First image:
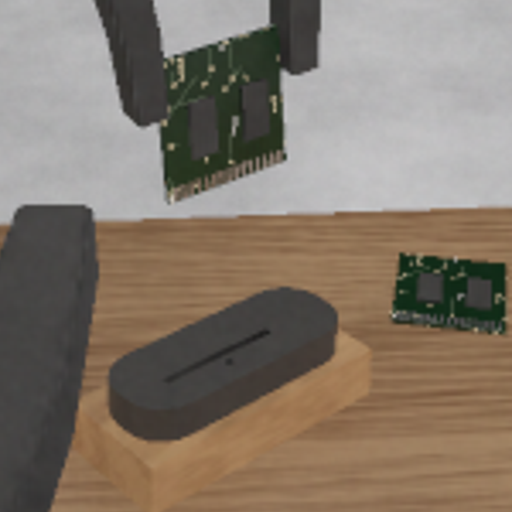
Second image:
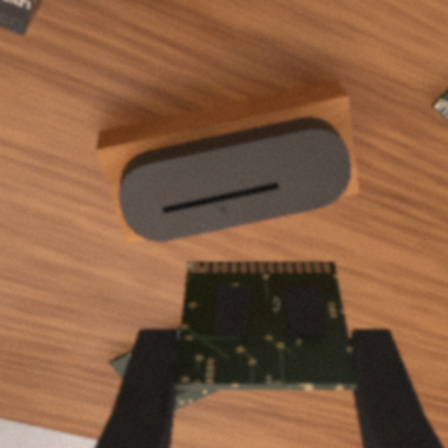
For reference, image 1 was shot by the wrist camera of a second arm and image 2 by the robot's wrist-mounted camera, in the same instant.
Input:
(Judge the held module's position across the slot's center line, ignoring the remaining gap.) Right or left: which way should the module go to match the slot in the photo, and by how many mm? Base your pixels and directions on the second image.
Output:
Left, 7 mm
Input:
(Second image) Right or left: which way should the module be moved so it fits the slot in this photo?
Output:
left
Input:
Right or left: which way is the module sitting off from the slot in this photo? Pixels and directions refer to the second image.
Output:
right
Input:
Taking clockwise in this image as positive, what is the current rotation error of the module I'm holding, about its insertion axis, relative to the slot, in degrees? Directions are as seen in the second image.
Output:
+10°
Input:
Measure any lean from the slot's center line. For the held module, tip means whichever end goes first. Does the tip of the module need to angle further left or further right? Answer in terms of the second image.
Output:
Further left
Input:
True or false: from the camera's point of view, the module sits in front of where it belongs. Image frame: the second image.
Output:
True
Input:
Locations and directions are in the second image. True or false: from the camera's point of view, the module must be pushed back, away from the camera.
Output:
True
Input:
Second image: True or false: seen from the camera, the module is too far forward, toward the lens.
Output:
True
